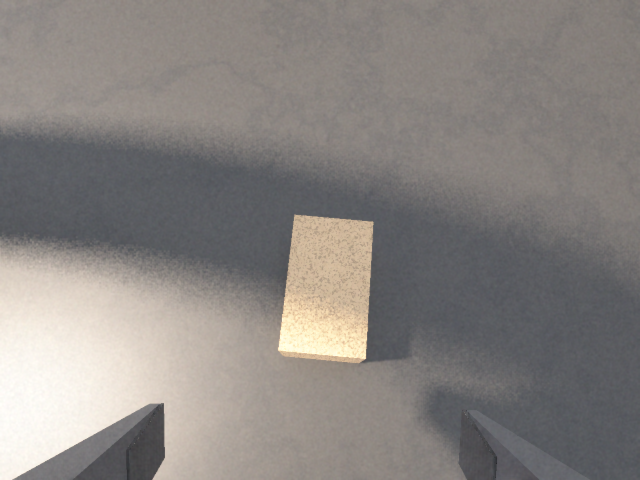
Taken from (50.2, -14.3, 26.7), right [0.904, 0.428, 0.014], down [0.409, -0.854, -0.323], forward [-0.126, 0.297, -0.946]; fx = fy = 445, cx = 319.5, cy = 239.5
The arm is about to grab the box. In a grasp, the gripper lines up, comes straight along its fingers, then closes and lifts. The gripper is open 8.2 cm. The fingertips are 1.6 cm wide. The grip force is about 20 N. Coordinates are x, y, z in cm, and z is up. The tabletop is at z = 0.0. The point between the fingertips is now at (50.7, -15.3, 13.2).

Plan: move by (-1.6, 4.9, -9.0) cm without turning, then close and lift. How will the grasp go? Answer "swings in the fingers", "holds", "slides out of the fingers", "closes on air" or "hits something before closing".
closes on air

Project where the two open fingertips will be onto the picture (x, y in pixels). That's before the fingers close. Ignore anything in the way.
(244, 305) and (406, 309)

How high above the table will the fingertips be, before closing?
4.2 cm
